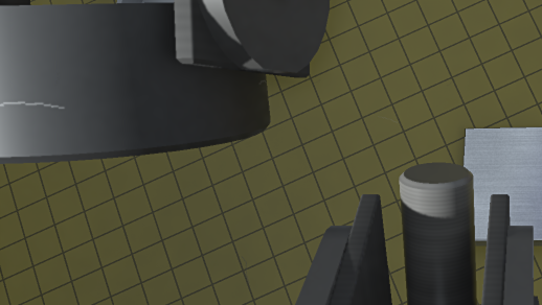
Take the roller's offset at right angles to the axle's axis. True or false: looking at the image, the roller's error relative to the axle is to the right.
False

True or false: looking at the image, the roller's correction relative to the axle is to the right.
True

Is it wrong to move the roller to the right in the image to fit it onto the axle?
No

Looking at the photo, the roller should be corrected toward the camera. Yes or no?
Yes

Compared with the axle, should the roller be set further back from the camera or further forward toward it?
Further forward

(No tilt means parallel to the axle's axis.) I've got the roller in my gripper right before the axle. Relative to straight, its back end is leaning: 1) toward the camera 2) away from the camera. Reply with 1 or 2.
2

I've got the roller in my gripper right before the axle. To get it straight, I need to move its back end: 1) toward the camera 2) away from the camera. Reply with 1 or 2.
1
